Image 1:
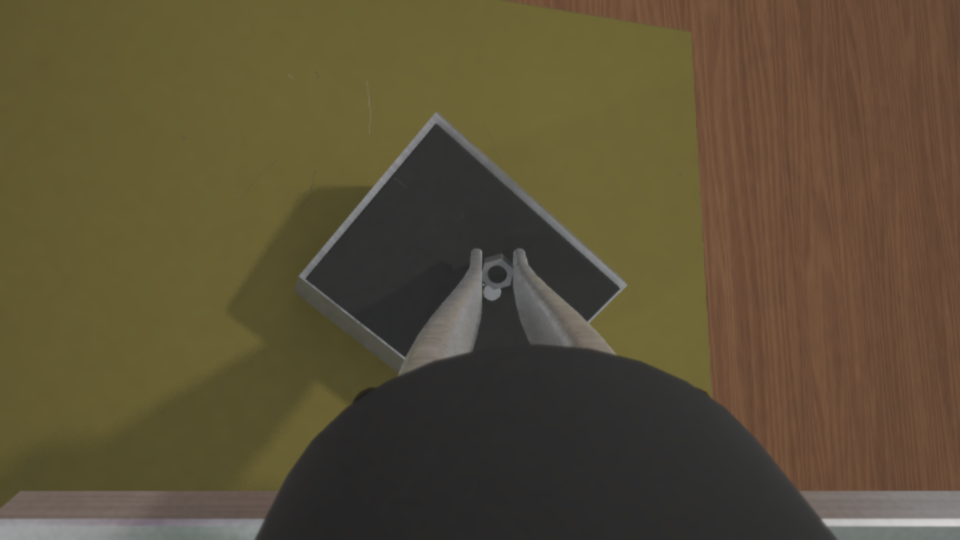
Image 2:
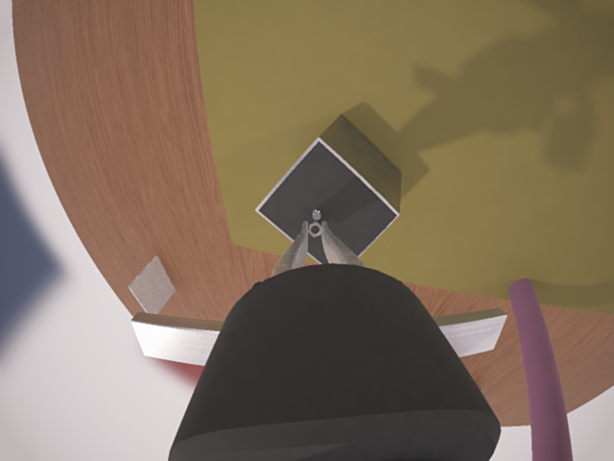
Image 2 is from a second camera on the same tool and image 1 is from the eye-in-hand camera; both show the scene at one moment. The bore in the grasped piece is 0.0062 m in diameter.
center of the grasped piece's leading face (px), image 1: x=497, y=268
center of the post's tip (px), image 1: x=491, y=292
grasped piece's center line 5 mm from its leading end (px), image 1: x=497, y=274
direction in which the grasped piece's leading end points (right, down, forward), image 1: [0.06, -0.37, 0.93]
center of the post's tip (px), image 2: x=317, y=216
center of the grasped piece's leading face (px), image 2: x=314, y=228
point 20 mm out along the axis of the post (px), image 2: x=318, y=223
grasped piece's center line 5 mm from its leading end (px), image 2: x=315, y=229
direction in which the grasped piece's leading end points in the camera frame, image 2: [-0.06, -0.19, 0.98]
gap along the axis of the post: 1.3 mm
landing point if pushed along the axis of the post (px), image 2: x=314, y=227
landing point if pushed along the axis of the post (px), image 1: x=497, y=267
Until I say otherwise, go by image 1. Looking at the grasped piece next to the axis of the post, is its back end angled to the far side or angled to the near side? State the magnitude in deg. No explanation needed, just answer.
5 degrees to the far side
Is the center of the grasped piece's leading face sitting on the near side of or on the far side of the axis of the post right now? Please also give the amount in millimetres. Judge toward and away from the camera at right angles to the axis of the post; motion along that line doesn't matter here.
8.5 mm to the near side
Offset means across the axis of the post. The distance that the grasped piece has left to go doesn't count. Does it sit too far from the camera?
No.
